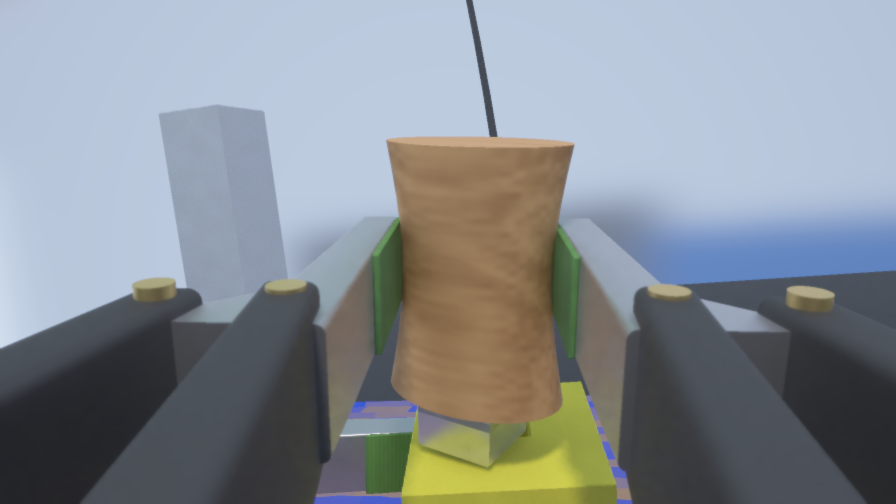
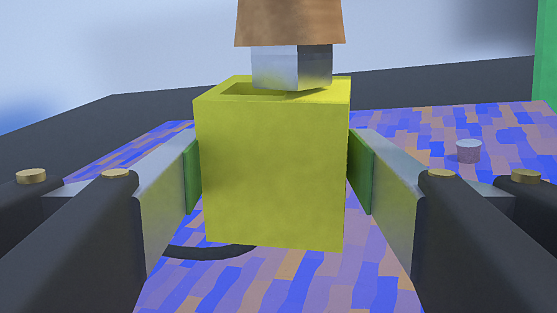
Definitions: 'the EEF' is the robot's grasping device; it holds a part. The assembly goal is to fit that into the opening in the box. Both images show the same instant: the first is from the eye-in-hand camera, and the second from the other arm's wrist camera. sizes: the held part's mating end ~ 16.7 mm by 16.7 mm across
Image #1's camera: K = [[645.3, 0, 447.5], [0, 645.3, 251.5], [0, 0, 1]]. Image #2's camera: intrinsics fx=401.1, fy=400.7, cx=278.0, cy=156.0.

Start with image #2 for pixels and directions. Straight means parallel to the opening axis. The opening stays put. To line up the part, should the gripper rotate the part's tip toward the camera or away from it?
Rotate the tip 5.4° away from the camera.

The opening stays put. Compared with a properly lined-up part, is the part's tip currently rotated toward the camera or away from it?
The tip is rotated 5.4° toward the camera.

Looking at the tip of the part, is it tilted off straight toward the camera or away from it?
Toward

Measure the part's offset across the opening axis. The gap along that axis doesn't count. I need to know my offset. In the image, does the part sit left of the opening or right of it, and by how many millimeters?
Right of it, 10.3 mm

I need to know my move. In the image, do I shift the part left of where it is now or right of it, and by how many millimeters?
Left of it, 10.3 mm

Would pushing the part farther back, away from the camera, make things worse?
No

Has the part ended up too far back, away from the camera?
No

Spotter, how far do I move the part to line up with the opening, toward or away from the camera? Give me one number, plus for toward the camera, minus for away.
-5.0 mm
